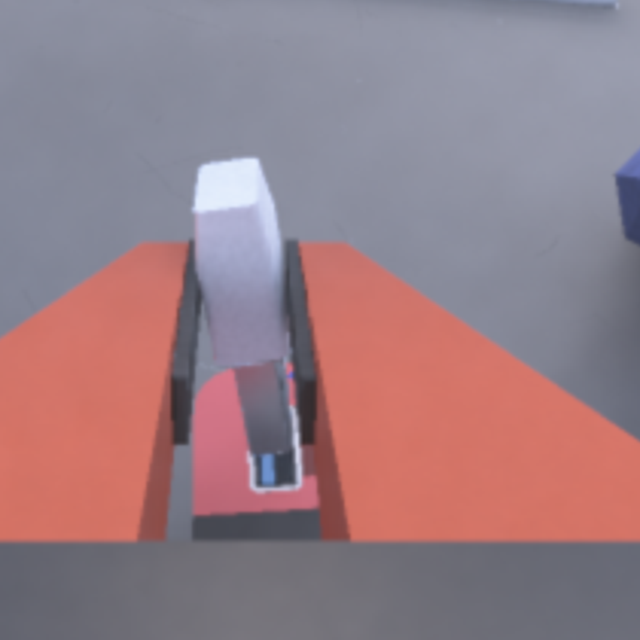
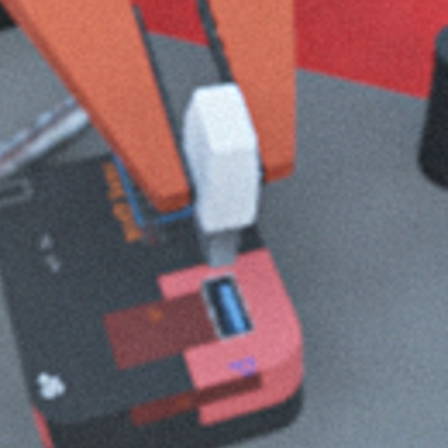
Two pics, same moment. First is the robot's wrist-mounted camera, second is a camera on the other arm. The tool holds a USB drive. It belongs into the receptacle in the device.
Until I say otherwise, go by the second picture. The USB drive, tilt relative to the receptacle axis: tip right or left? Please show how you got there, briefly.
Tip at (213, 237)
20 mm back along its center line: (220, 159)
If it were straight, that would be at (201, 147)
The difference has a component of 17.5 px right
At about 6.74 px/mm, that's 17.5 / 6.74 = 2.6 mm
Its top leans asin(2.6 / 20) = 7° that way, so its tip points left
=> left
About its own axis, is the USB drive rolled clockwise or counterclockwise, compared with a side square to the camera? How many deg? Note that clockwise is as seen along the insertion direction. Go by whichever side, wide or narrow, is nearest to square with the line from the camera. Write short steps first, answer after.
Across its tip, its midline runs from (199, 240) to (226, 235)
Square to the camera, that would run from (198, 236) to (227, 238)
So it's rolled about 19° counterclockwise
=> counterclockwise, 19°
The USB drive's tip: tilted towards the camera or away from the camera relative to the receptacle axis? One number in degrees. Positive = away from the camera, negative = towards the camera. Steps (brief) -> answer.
Tip at (213, 237)
20 mm back along its center line: (220, 159)
If it were straight, that would be at (201, 147)
The difference has a component of 12.7 px towards the camera
At about 4.69 px/mm, that's 12.7 / 4.69 = 2.7 mm
Its top leans asin(2.7 / 20) = 8° that way, so its tip points away from the camera
=> 8
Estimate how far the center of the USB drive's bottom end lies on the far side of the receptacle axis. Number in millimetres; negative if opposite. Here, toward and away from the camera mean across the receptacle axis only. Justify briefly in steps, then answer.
The second picture: tip at (213, 237), receptacle at (227, 305)
The first picture: tip at (270, 421), receptacle at (273, 446)
Let g be the gap along the axis, d the offset away from the second picture's camera, and s the offset to the right in the second picture
s ≈ -0.9 mm
In the second picture it looks 11.0 mm out along the axis: 0.64 g + 0.77 d = 11.0
In the first picture it looks 2.7 mm out along the axis: 0.69 g - 0.71 d + 0.13 s = 2.7
Solving: g = 10.1 mm, d = 5.9 mm
=> 5.9
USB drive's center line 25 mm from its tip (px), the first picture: (234, 222)
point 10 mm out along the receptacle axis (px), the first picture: (270, 384)
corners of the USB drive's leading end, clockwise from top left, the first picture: (251, 392), (289, 387), (291, 453), (250, 458)
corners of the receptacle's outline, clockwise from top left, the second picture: (201, 282), (231, 274), (253, 330), (223, 338)
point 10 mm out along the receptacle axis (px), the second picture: (222, 265)
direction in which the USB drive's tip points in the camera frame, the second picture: [-0.10, 0.59, 0.80]
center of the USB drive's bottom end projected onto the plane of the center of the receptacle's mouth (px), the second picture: (218, 279)
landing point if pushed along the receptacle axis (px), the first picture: (274, 485)
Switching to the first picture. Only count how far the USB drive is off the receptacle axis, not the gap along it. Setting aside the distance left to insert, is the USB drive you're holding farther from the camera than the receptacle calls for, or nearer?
Nearer
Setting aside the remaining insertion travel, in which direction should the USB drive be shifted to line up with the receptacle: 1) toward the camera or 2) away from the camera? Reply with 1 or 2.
2
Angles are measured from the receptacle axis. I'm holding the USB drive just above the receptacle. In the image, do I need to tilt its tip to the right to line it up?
No
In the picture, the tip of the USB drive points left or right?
right
